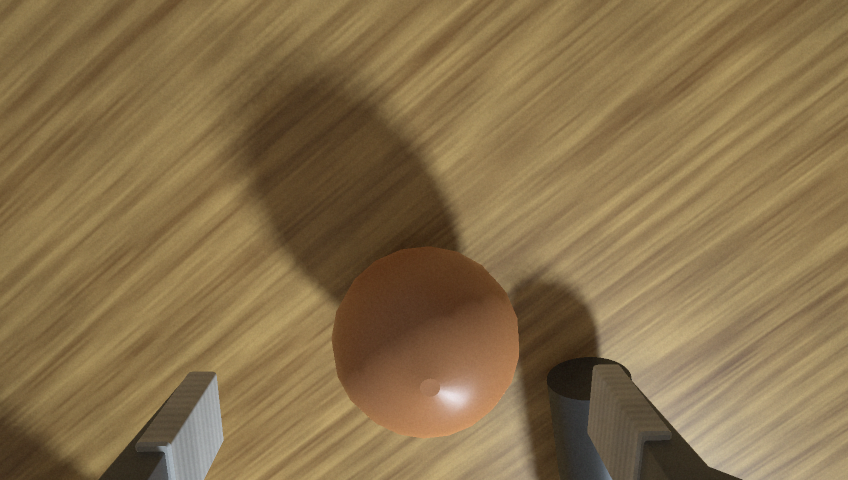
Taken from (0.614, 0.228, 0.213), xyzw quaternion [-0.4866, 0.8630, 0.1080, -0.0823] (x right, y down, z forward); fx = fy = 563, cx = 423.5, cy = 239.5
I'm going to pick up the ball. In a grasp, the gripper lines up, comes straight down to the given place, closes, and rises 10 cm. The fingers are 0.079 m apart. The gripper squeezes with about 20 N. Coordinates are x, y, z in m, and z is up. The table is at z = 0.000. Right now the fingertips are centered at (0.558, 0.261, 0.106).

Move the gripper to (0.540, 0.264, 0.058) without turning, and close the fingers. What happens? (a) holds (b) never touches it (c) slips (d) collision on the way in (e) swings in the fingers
c

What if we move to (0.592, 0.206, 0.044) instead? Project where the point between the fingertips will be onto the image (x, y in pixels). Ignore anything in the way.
(505, 114)

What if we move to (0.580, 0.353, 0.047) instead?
(127, 384)

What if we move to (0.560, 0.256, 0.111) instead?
(424, 398)
